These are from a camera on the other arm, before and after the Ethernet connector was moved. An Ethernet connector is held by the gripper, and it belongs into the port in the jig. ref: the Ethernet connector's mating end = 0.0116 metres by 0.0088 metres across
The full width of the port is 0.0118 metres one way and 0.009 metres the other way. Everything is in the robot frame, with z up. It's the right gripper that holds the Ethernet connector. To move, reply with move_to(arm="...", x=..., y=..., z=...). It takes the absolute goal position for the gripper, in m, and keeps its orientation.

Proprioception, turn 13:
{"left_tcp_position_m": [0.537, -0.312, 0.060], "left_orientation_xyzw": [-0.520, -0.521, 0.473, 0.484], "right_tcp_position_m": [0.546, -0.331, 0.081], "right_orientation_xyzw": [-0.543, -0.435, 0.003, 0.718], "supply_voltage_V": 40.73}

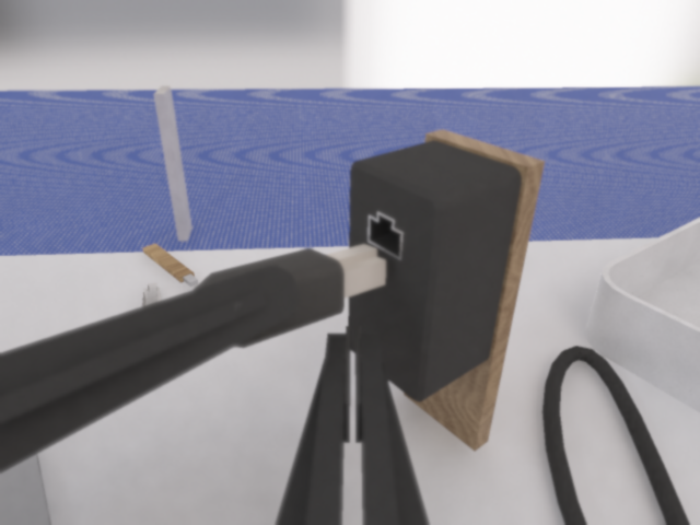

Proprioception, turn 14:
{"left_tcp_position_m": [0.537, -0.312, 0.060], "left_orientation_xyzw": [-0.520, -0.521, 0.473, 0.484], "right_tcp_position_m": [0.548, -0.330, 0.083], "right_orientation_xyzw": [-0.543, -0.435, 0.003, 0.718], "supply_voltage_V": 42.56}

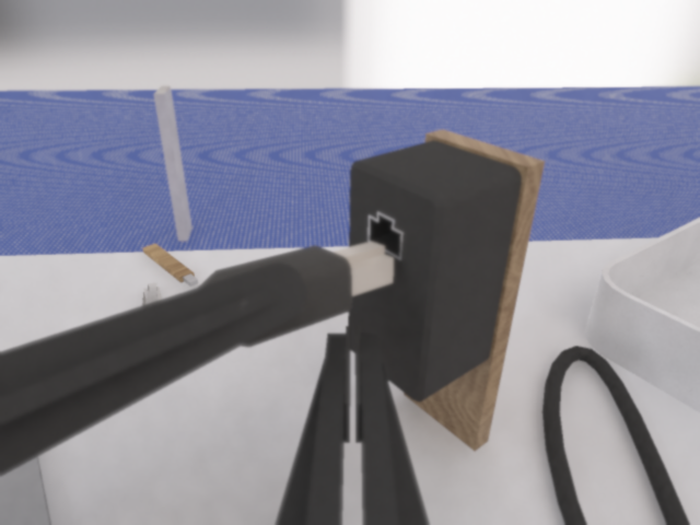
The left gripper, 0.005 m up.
move_to(arm="left", x=0.537, y=-0.312, z=0.065)
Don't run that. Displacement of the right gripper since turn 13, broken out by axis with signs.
[0.002, 0.001, 0.002]
